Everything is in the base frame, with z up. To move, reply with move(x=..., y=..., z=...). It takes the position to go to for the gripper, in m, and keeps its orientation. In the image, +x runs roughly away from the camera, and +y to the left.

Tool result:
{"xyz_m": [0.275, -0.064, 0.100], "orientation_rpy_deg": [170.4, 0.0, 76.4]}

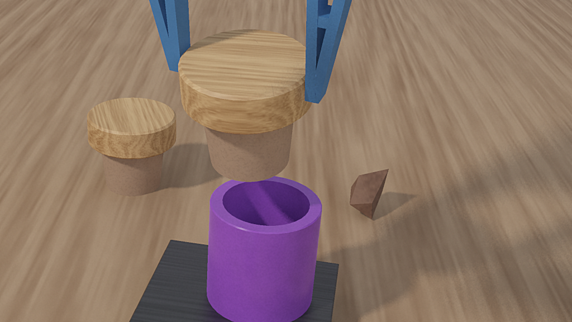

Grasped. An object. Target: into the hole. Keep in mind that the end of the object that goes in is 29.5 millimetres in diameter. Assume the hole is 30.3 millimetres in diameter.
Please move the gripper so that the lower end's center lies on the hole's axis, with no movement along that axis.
move(x=0.277, y=-0.070, z=0.100)
